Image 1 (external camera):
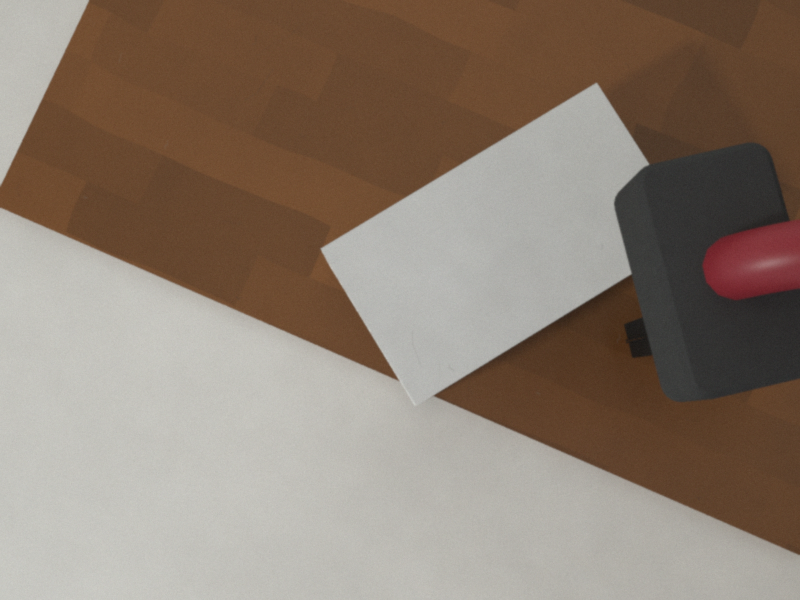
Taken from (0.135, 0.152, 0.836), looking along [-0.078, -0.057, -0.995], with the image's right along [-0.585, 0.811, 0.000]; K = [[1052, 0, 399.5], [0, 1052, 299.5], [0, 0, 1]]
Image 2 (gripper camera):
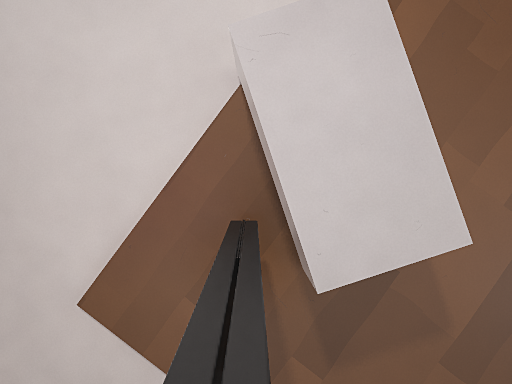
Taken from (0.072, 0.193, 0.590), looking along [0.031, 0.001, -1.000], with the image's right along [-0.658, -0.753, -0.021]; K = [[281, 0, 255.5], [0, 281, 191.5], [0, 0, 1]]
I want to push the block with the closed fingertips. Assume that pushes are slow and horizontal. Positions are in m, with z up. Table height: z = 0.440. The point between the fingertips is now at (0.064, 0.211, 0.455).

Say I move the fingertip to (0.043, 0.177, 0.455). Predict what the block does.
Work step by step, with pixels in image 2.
The push goes from (244, 234) to (327, 222).
In image 2, it goes mostly right.
The center of mass is at (335, 142).
The push's line passes below the center of mass.
Pushing right, below the center of mass, turns it counterclockwise.
Answer: It slides, and turns counterclockwise by about 20° (seen from above).
